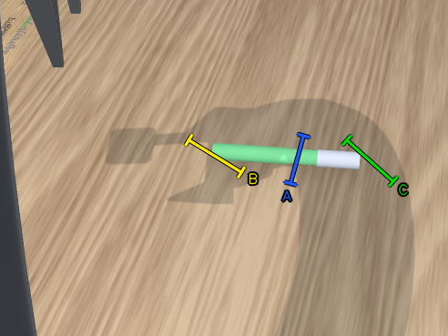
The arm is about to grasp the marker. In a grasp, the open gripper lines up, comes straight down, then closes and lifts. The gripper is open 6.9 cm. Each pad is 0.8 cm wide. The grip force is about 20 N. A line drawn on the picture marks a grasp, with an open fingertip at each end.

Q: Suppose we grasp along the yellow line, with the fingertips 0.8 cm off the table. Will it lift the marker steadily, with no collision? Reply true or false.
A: false
